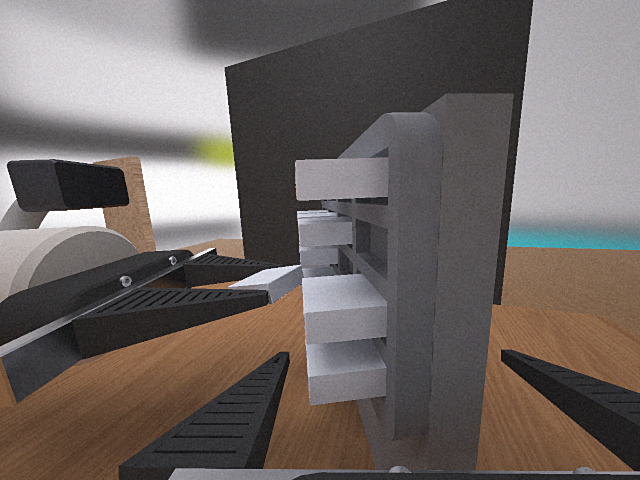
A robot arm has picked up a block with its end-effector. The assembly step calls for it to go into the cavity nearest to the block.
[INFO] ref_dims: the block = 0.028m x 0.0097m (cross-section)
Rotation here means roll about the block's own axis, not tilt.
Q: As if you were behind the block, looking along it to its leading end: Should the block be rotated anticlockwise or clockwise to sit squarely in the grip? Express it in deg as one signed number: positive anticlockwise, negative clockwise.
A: -5
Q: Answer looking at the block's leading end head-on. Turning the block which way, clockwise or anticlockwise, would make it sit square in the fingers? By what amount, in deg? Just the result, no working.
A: 5° anticlockwise
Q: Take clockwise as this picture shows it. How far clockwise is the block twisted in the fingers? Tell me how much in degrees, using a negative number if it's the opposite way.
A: 5
